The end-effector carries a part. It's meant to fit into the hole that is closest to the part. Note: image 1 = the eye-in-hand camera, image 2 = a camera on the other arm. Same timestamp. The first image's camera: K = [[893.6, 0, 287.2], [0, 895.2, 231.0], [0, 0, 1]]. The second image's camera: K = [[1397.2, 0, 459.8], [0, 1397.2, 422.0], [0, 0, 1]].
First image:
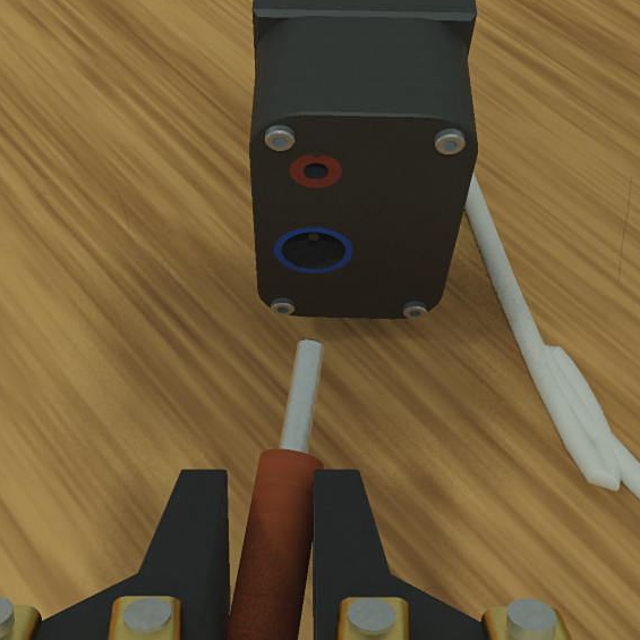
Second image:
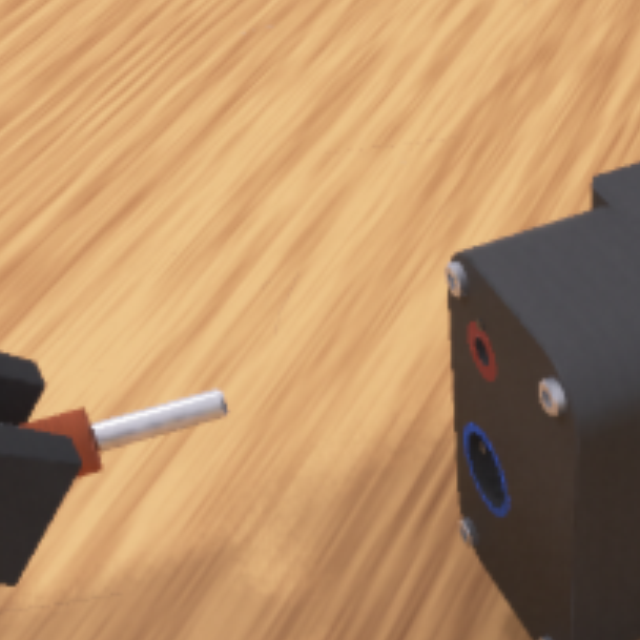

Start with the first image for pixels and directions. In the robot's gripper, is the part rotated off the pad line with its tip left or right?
right

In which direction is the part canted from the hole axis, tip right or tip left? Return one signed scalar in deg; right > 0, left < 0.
8

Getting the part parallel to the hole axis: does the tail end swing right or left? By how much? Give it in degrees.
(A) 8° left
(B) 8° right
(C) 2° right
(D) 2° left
B

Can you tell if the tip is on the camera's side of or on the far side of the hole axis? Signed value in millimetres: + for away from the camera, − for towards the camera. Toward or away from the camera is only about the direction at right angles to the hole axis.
-6.4

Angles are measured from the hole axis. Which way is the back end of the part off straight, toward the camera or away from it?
Away from the camera, by 3°.

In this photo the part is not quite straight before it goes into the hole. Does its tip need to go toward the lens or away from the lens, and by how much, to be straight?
Away from the lens, 3°
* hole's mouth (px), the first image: (315, 171)
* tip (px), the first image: (311, 342)
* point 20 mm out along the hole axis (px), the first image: (314, 264)
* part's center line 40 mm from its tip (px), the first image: (262, 634)
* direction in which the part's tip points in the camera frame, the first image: [0.16, -0.82, 0.55]
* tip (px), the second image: (225, 401)
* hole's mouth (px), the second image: (481, 351)
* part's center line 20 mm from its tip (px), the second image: (77, 443)
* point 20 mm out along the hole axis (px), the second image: (355, 394)
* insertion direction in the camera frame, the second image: [0.90, -0.32, 0.30]
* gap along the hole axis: 38.4 mm
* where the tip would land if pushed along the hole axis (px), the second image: (480, 316)
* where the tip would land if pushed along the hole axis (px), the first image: (315, 147)

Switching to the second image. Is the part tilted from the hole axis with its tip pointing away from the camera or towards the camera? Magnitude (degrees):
towards, 8°

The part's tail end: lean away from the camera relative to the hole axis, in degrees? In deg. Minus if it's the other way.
8
